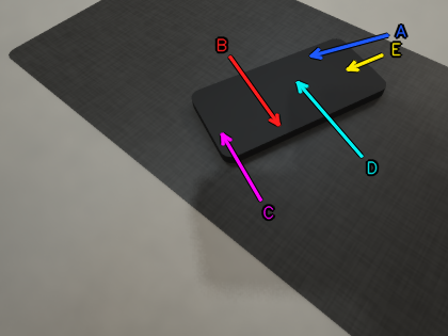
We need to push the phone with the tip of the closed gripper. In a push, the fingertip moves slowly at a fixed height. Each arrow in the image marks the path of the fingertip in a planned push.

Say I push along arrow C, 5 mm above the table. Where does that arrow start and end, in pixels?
From (260, 199) to (222, 134)

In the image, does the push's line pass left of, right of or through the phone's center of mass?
Left of it

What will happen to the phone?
It slides, and turns clockwise by about 15° (seen from above).
